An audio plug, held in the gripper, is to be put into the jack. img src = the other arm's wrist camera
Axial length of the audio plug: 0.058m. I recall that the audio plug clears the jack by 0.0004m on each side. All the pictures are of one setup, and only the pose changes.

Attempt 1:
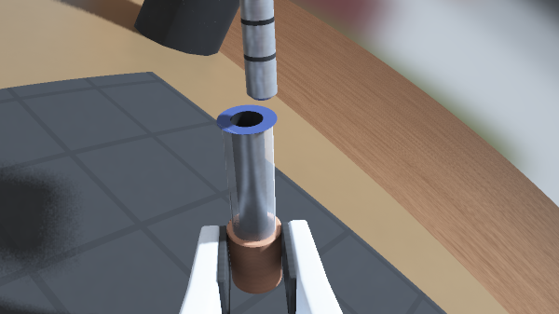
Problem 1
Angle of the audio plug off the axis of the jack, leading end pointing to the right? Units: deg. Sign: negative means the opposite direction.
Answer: 0

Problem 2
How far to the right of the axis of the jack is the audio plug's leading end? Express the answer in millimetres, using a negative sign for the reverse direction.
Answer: +3.5

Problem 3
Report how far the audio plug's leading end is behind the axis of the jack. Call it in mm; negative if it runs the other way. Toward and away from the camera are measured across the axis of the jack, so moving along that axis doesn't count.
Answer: +0.7

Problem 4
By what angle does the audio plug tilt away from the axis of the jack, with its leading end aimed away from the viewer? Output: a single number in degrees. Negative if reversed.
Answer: 0
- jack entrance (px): (246, 119)
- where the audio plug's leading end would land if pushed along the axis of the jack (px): (263, 116)

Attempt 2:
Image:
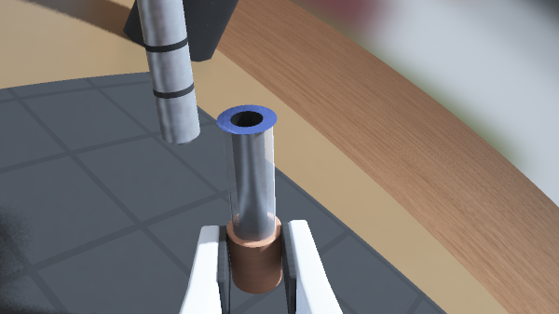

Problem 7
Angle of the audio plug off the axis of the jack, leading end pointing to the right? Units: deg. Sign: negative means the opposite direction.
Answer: 0

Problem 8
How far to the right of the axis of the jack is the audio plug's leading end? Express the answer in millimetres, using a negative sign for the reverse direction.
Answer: -12.4

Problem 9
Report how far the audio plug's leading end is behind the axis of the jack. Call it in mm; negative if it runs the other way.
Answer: -21.1

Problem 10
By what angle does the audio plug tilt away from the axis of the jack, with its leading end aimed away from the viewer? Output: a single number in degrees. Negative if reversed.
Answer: 0
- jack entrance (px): (246, 119)
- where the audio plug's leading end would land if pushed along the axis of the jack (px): (189, 184)

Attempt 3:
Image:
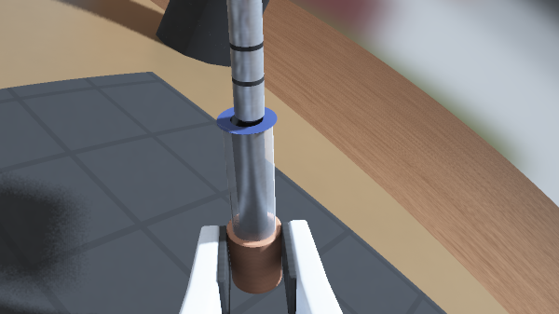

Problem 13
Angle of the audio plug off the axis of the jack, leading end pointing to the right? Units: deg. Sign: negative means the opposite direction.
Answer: -1

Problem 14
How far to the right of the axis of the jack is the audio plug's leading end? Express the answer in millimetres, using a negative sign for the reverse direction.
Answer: +0.6

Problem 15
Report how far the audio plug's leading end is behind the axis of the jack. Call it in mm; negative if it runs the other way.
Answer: -1.1

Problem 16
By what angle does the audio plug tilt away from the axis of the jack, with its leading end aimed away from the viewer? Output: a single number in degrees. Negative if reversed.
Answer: +3
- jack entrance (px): (246, 119)
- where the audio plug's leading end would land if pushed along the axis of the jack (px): (249, 121)

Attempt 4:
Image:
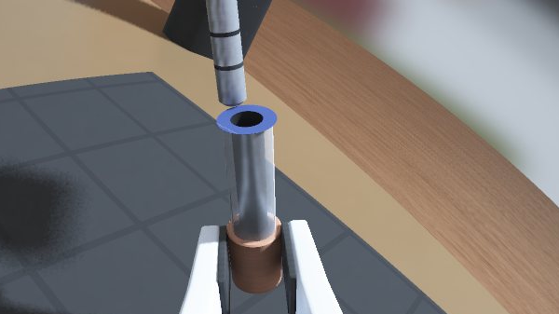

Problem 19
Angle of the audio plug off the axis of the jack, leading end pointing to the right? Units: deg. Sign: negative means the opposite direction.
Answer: +1

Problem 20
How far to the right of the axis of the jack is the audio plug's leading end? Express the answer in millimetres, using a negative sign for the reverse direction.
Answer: -2.7

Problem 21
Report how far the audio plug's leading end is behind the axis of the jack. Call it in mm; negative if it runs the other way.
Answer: +7.8

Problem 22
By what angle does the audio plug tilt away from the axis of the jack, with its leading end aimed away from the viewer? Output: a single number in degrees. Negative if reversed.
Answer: -3
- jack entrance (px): (246, 119)
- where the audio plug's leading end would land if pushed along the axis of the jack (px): (233, 103)

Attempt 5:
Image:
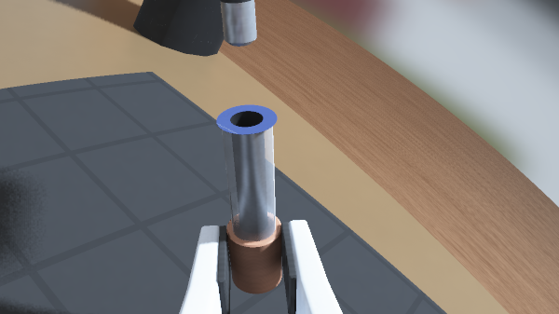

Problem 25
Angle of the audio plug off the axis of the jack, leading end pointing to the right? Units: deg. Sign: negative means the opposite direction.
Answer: 0

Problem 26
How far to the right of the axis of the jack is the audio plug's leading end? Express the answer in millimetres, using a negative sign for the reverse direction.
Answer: 0.0

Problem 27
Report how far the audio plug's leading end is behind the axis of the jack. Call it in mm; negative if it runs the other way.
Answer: 0.0

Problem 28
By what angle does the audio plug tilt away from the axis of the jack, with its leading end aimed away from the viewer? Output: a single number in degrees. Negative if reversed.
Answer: 0
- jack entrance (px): (246, 119)
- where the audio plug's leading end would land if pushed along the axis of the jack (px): (246, 119)

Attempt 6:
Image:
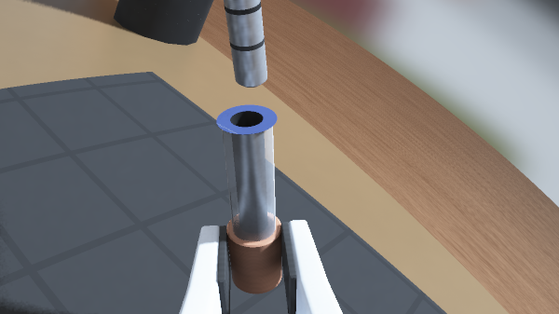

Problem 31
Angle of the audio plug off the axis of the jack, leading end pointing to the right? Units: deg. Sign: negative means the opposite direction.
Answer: +2

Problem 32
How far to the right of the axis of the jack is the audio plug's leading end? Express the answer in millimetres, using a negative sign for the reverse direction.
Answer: +1.6

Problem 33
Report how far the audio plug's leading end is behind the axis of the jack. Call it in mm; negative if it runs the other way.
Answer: -2.9

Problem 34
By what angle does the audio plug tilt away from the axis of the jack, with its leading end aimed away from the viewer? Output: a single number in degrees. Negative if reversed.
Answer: +10
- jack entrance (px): (246, 119)
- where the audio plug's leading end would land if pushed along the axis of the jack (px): (254, 125)

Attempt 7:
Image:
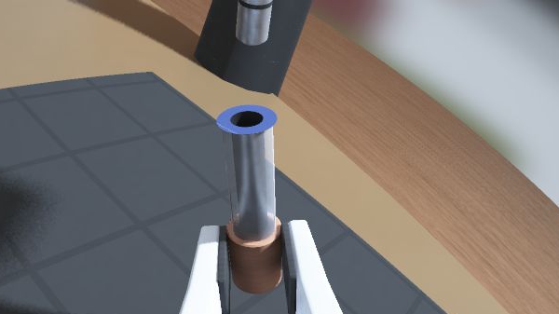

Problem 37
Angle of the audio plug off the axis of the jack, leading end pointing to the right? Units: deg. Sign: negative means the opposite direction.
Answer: -8

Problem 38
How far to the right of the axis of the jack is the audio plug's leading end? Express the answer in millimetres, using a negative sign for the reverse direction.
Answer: +2.1

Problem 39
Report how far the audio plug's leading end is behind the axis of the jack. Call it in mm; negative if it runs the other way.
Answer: +2.0

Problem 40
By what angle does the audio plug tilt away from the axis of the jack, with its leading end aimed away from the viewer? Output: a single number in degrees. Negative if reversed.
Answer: +16
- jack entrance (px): (246, 119)
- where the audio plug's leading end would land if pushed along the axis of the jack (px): (256, 113)

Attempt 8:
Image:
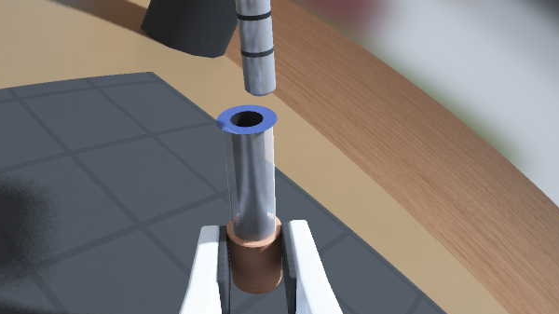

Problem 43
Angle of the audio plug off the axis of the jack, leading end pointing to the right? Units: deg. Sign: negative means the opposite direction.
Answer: +1

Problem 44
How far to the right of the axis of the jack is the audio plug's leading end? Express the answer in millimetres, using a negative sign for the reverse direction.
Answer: +3.3

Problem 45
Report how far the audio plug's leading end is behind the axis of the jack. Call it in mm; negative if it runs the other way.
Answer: -0.7

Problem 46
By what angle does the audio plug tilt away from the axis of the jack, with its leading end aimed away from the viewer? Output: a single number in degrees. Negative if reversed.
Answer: +2
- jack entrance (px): (246, 119)
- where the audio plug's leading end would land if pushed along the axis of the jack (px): (262, 119)
